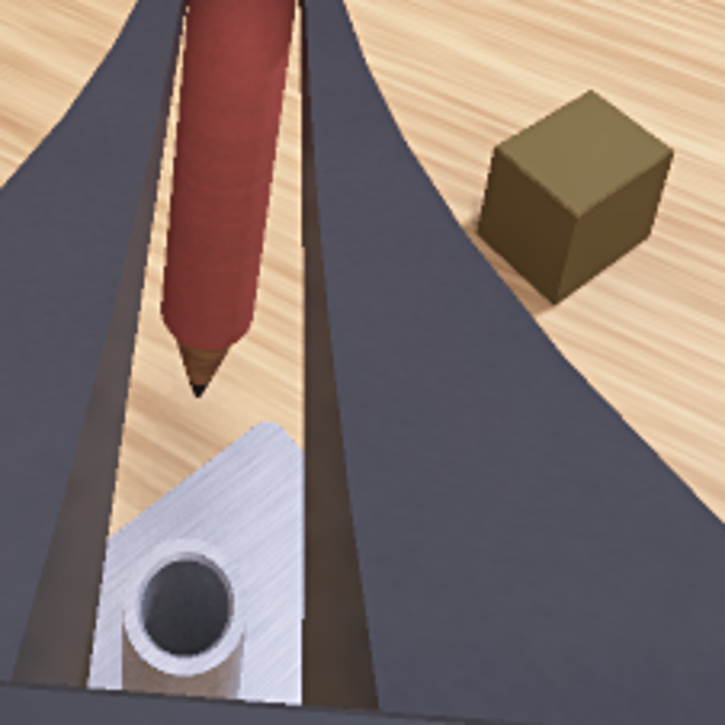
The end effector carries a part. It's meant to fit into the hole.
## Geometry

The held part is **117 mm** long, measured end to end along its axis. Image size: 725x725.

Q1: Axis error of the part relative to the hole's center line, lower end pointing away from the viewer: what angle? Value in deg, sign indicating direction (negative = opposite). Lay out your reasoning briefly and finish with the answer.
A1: Lower end at (197, 393)
50 mm back along its center line: (229, 113)
If it were straight, that would be at (214, 117)
The difference has a component of 5.4 px away from the viewer
At about 6.1 px/mm, that's 5.4 / 6.1 = 0.9 mm
Its top leans asin(0.9 / 50) = 1° that way, so its lower end points toward the viewer
Answer: -1
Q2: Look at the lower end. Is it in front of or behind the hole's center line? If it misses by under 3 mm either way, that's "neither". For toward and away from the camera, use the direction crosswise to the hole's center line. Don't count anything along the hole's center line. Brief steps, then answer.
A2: Lower end at (197, 393), hole at (185, 603)
Gap along the axis ≈ 40.8 mm
Pushed straight in, it lands at (187, 568)
Its miss has a component of 35.2 px away from the viewer
Scale that way ≈ 7.18 px/mm
Offset = 35.2 / 7.18 = 4.9 mm
Answer: behind
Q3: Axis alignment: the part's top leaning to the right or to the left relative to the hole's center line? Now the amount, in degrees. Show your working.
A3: Lower end at (197, 393)
50 mm back along its center line: (229, 113)
If it were straight, that would be at (214, 117)
The difference has a component of 14.9 px to the right
At about 8.44 px/mm, that's 14.9 / 8.44 = 1.8 mm
Its top leans asin(1.8 / 50) = 2° that way, so its lower end points to the left
Answer: right, 2 degrees
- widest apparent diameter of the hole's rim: 96 px
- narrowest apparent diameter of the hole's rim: 88 px
